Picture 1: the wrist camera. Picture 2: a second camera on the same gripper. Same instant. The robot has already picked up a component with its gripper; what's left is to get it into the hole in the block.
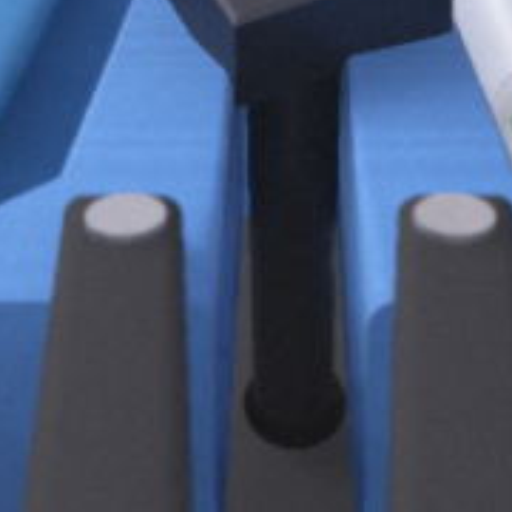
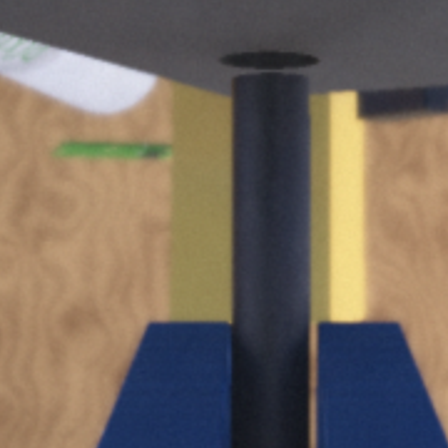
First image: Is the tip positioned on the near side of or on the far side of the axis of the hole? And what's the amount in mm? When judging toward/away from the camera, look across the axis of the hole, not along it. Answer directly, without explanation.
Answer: 0 mm
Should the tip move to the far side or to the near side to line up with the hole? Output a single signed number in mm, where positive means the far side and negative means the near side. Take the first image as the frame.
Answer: 0
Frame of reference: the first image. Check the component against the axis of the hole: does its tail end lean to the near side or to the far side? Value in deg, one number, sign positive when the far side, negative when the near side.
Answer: 0
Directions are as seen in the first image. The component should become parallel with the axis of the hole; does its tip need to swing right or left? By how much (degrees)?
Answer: 0°
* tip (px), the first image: (292, 388)
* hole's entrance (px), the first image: (295, 401)
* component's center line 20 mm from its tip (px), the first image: (292, 253)
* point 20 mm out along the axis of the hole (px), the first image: (295, 267)
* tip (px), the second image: (271, 79)
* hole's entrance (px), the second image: (268, 60)
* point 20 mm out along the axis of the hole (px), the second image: (268, 259)
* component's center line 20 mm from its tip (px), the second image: (271, 278)
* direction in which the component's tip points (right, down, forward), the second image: [0.00, -0.99, 0.13]
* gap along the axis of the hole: 2 mm
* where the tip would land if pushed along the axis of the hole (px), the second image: (271, 61)
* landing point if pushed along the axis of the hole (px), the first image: (292, 400)
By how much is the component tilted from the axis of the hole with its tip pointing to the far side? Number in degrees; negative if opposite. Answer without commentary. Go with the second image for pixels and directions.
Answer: 0
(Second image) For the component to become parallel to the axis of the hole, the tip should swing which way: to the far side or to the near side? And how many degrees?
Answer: 0°
